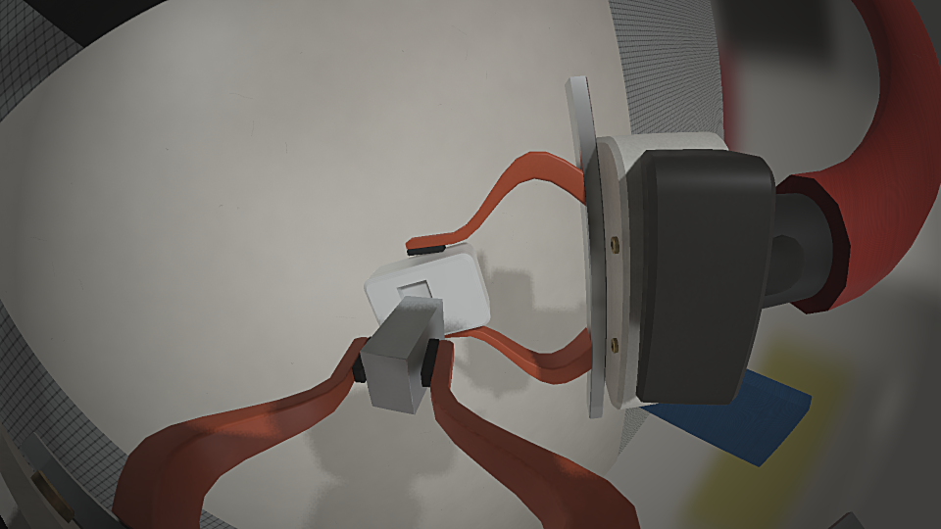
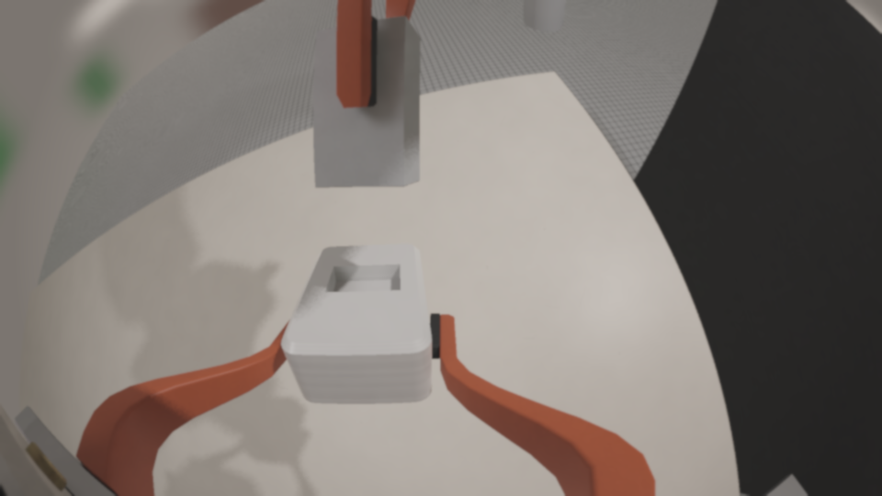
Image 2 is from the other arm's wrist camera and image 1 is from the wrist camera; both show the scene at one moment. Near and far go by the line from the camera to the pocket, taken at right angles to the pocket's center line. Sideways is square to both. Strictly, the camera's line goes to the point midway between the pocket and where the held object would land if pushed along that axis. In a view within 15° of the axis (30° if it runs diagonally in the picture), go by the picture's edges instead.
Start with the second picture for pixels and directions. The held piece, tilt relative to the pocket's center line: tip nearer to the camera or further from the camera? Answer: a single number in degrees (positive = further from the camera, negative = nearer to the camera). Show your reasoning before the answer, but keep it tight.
Tip at (369, 183)
10 mm back along its center line: (368, 126)
If it were straight, that would be at (366, 126)
The difference has a component of 0.8 px further from the camera
At about 0.47 px/mm, that's 0.8 / 0.47 = 1.7 mm
Its back end leans asin(1.7 / 10) = 10° that way, so its tip points nearer to the camera
Answer: -10
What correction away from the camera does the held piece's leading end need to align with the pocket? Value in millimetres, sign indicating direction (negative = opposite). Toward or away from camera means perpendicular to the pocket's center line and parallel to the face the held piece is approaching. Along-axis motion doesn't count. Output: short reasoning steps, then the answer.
The second picture: tip at (369, 183), pocket at (364, 277)
The first picture: tip at (425, 322), pocket at (419, 304)
Let g be the gap along the axis, d the offset away from the second picture's camera, and s the offset to the right in the second picture
s ≈ 2.6 mm
In the second picture it looks 15.8 mm out along the axis: 0.85 g + 0.52 d - 0.01 s = 15.8
In the first picture it looks 3.5 mm across the axis (right is positive): -0.69 d - 0.73 s = 3.5
Solving: g = 23.4 mm, d = -7.8 mm
Answer: 7.8
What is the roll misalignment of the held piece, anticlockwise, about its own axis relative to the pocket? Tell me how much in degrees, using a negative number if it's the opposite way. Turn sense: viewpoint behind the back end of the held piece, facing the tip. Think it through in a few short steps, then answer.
Across its tip, its midline runs from (329, 184) to (412, 183)
Matched to the pocket, that would run from (325, 186) to (414, 182)
So it's rolled about 16° clockwise
Answer: -16
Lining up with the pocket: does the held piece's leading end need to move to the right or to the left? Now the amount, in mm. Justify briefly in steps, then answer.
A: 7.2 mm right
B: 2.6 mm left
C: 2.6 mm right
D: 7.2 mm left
Tip at (369, 183), pocket at (364, 277)
Gap along the axis ≈ 23.4 mm
Pushed straight in, it lands at (378, 296)
Its miss has a component of 11.9 px to the right
Scale that way ≈ 4.63 px/mm
Offset = 11.9 / 4.63 = 2.6 mm
Answer: B
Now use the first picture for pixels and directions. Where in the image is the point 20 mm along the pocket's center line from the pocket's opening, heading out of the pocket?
(408, 333)
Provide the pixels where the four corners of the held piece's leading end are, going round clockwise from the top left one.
(405, 295), (442, 298), (445, 347), (411, 343)
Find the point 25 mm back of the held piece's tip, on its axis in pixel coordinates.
(391, 378)
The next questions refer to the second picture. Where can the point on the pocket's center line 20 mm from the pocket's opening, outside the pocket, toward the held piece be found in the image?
(355, 191)
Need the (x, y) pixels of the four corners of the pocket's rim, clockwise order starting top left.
(333, 266), (400, 264), (400, 290), (324, 292)
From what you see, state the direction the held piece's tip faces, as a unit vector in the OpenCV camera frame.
[0.00, 0.96, 0.27]
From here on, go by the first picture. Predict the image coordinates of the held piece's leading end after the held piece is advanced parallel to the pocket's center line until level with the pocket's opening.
(435, 290)
